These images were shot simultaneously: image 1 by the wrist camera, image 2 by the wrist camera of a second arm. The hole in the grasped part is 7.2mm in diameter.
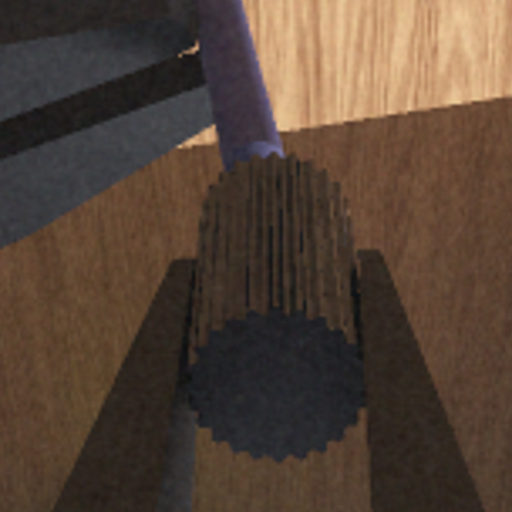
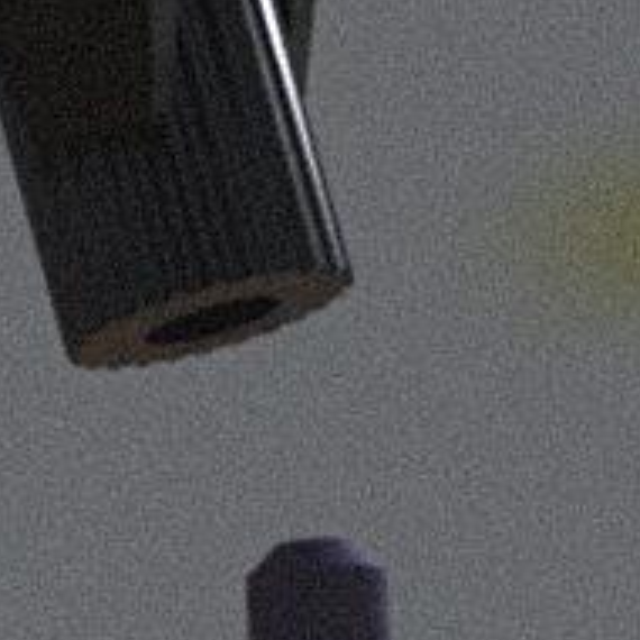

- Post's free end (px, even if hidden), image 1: (257, 175)
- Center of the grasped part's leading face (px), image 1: (275, 218)
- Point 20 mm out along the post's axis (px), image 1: (291, 319)
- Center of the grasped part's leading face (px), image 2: (212, 321)
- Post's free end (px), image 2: (315, 544)
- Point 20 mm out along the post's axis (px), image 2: (297, 146)
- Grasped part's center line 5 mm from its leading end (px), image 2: (184, 226)
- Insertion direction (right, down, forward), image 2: [0.04, 0.99, -0.10]
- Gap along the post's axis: 11.9 mm
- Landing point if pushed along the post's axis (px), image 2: (221, 556)
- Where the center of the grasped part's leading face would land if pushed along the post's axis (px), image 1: (255, 139)
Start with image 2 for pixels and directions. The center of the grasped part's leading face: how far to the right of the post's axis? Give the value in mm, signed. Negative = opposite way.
-4.6
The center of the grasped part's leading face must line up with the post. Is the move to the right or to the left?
Right
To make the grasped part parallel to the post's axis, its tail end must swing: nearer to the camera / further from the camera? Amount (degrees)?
Further, 4 degrees
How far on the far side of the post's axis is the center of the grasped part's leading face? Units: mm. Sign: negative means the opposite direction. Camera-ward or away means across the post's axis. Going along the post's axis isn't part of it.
2.1
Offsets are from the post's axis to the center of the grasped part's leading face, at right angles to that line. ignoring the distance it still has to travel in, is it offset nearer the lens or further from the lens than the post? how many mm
further from the lens, 2.1 mm
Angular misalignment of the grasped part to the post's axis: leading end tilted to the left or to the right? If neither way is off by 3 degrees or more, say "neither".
Right
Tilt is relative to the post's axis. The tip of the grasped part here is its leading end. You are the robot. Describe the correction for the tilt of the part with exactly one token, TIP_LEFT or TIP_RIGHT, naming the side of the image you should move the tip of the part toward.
TIP_LEFT
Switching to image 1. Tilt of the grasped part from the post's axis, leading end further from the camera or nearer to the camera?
Further
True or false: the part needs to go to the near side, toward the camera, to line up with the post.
False
